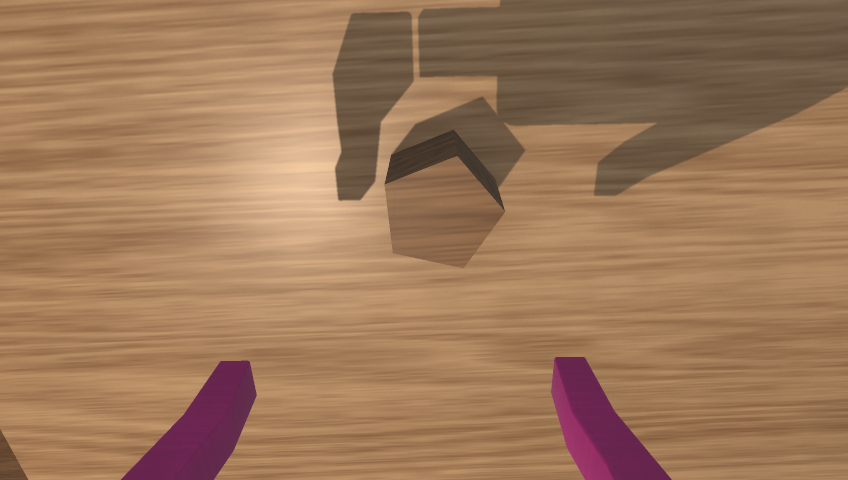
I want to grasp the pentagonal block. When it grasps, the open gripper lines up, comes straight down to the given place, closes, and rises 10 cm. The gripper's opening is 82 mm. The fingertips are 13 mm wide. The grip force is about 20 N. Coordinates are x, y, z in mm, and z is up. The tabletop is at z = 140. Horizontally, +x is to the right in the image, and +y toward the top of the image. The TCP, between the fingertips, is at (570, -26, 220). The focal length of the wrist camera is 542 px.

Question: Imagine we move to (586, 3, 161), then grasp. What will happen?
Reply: It's held firmly, and lifts cleanly.
